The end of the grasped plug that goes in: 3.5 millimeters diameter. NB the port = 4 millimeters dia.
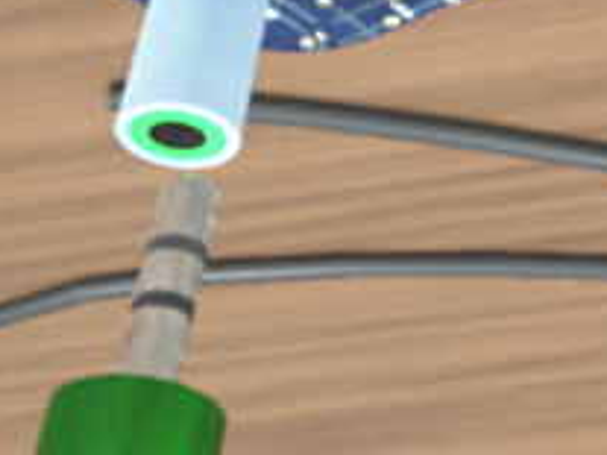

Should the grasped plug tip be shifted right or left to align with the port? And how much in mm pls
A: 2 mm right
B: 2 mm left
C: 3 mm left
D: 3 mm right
B
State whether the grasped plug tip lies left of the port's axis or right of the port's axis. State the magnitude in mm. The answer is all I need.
right, 2 mm
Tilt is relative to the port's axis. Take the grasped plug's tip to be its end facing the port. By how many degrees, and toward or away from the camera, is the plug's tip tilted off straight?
2 degrees, away from the camera.
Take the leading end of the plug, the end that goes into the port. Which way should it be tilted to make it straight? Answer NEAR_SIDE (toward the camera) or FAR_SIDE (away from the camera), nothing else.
NEAR_SIDE
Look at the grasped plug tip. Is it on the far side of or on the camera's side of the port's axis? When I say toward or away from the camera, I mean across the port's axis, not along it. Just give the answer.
camera's side
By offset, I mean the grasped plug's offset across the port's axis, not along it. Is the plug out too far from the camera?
No
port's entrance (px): [177, 135]
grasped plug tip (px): [193, 186]
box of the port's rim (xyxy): [146, 118, 209, 151]
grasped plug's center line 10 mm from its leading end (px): [155, 343]
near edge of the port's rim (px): [181, 119]
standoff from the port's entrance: 5 mm
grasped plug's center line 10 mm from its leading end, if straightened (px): [155, 346]
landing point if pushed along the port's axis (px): [210, 110]
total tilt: 2°
